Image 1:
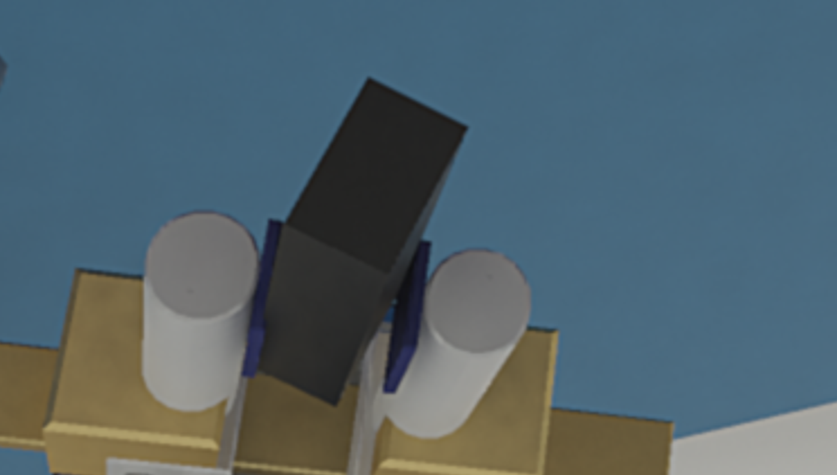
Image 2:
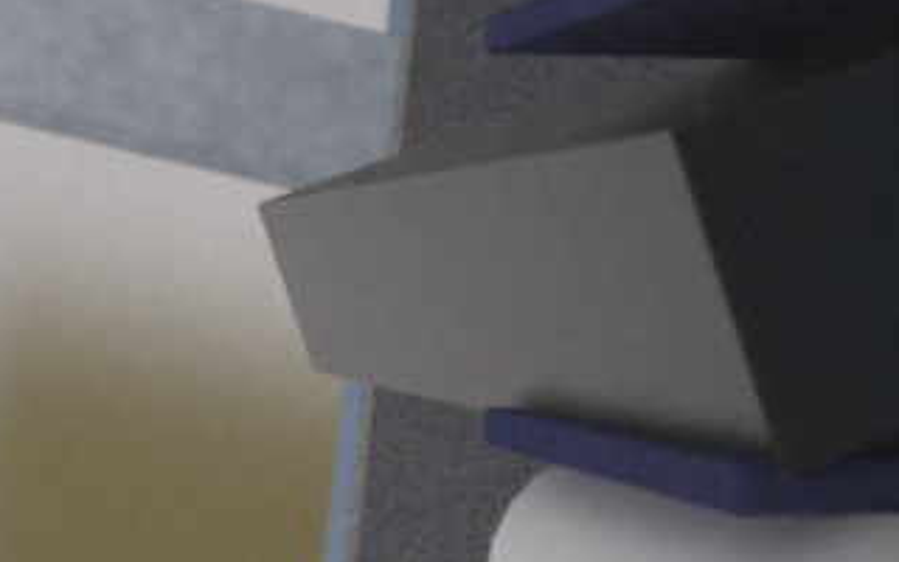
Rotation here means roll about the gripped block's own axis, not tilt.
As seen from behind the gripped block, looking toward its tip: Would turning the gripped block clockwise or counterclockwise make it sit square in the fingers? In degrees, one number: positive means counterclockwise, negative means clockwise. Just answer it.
-19
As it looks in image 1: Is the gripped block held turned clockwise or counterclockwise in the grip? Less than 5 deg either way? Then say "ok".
Clockwise
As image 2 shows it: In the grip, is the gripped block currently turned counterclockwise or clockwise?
Counterclockwise
